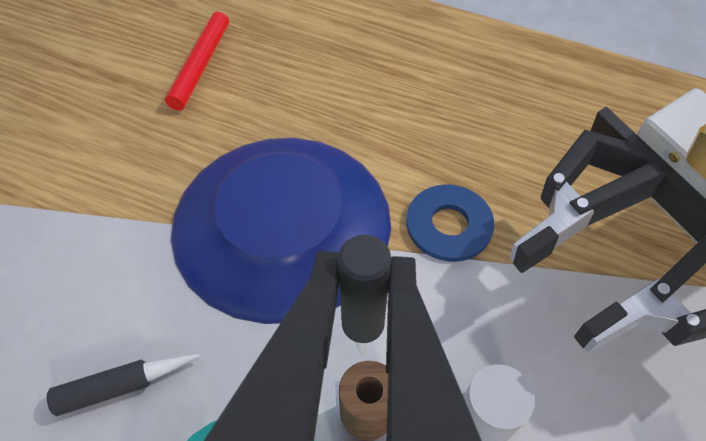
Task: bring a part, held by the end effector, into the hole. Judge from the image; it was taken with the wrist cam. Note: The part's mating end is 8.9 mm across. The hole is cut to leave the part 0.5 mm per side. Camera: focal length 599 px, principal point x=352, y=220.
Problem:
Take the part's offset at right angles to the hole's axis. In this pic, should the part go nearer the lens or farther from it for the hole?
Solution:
Nearer

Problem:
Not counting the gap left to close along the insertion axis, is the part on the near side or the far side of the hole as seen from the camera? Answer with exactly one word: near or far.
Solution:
far

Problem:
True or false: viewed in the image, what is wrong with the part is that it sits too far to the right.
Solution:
False
